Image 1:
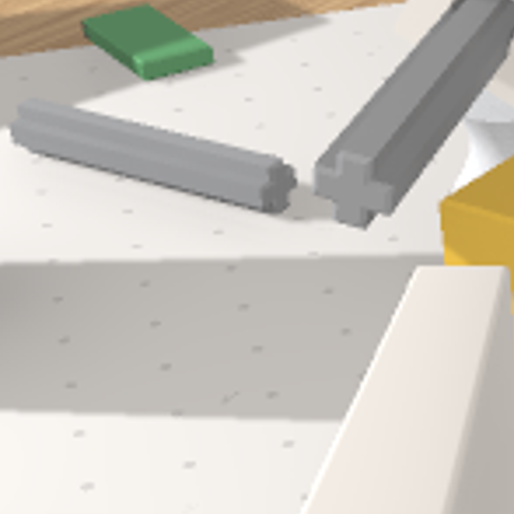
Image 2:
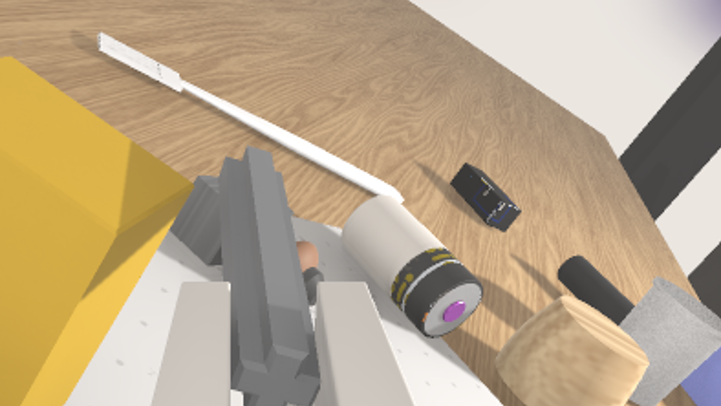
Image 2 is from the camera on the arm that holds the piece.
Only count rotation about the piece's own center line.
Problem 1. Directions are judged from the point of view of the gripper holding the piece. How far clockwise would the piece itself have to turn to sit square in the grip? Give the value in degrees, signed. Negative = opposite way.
-18
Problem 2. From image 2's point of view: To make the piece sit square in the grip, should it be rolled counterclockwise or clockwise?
counterclockwise
